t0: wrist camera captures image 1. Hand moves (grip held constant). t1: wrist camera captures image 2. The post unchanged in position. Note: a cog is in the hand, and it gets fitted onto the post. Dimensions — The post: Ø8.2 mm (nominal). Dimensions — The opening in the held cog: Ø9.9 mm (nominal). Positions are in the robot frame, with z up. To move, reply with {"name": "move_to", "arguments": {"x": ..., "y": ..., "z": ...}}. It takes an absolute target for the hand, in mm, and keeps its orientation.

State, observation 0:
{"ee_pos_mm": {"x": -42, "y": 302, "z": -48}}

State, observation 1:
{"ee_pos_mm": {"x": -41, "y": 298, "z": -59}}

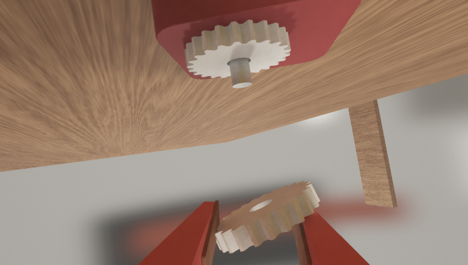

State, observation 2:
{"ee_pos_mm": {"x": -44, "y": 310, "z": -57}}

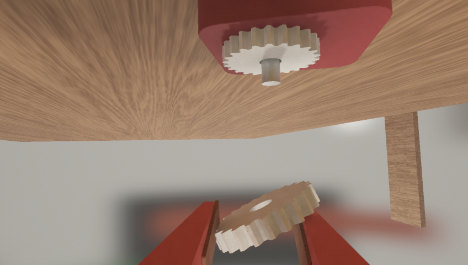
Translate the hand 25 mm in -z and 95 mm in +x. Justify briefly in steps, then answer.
Now at {"x": -44, "y": 310, "z": -57}
Move by {"x": 95, "y": 0, "z": -25}
x: -44 + 95 = 51
y: 310 + 0 = 310
z: -57 - 25 = -82
=> {"name": "move_to", "arguments": {"x": 51, "y": 310, "z": -82}}
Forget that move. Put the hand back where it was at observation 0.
{"name": "move_to", "arguments": {"x": -42, "y": 302, "z": -48}}
